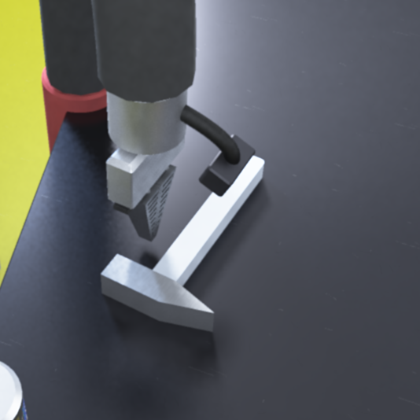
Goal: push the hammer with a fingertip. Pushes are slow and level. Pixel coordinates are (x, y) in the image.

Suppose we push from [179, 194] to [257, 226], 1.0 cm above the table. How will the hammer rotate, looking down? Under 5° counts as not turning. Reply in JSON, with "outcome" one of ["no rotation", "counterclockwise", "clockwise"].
{"outcome": "clockwise"}
